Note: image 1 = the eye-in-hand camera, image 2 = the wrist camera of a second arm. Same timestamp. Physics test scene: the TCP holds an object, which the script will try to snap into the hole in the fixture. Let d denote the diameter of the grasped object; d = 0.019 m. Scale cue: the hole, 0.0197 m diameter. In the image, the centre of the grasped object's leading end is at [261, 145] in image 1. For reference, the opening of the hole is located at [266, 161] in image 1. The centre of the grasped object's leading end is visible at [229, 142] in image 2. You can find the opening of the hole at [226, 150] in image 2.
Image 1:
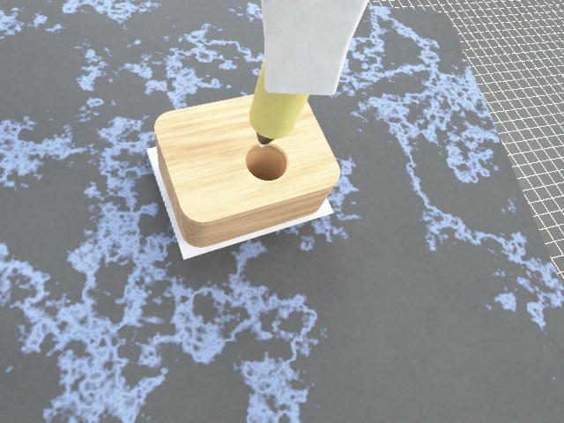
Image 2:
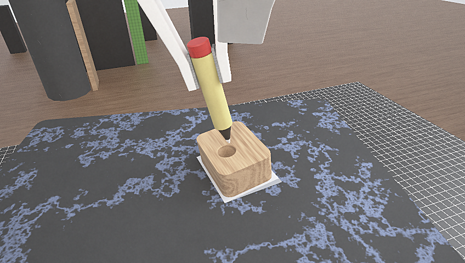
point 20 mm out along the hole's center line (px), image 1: [274, 137]
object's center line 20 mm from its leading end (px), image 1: [269, 123]
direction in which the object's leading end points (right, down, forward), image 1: [-0.21, 0.30, 0.93]
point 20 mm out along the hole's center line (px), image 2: [223, 135]
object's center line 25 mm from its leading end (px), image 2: [223, 124]
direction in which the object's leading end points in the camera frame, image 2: [0.23, 0.77, 0.60]
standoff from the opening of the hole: 0.74 cm
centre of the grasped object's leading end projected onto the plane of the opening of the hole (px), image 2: [229, 148]
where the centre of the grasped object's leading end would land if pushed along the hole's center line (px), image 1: [259, 153]

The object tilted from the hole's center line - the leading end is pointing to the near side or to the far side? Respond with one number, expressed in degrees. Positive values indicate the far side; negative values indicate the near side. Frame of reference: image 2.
1

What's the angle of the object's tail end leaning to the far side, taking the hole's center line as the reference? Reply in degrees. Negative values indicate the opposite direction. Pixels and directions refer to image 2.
-1

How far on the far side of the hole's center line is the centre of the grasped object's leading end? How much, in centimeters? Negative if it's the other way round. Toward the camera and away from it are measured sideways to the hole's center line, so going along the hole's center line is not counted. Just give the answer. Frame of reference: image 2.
0.34

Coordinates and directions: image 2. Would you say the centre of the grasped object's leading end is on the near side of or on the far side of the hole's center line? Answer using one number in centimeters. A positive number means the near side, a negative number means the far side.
-0.34

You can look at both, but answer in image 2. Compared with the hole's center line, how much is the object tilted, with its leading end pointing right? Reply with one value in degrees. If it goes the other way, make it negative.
6

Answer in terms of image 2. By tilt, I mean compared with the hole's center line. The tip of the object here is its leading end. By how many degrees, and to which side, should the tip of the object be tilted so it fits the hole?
6° to the left

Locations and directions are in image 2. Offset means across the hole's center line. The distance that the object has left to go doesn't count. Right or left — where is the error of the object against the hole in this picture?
Right

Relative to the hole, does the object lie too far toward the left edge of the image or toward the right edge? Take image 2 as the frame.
It lies too far toward the right edge.
